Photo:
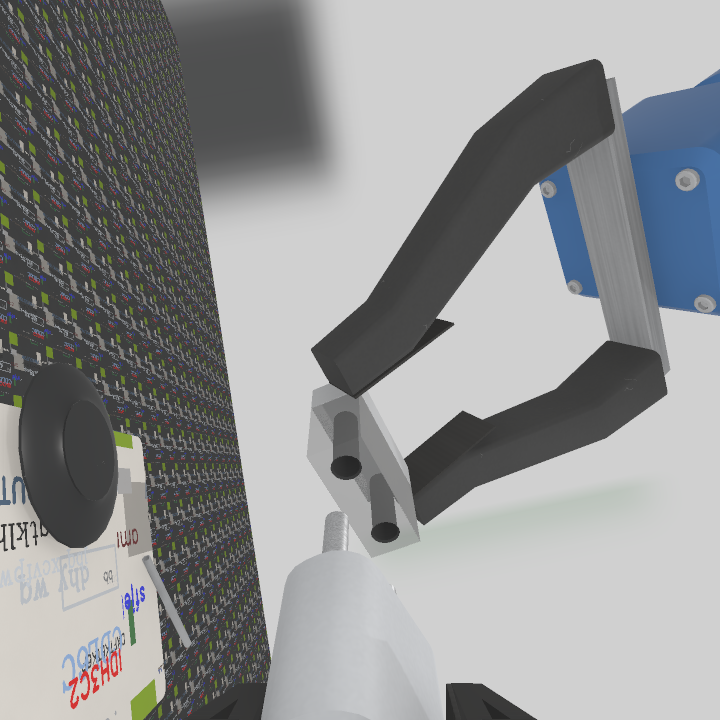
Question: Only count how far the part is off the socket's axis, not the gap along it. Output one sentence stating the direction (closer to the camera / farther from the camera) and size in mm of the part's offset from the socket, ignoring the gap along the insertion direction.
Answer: The part is 6 mm farther from the camera.
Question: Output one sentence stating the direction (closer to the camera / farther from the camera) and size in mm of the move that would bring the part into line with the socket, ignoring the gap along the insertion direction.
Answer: Move it 6 mm closer to the camera.
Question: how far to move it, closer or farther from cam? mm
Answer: closer, 6 mm
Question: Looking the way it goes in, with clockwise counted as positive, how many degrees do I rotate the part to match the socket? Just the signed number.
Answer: +3.7
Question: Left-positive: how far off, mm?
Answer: 1 mm
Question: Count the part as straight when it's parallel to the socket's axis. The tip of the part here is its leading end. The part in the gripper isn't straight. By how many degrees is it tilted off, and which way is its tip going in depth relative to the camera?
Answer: 7.5°, tip away from the camera
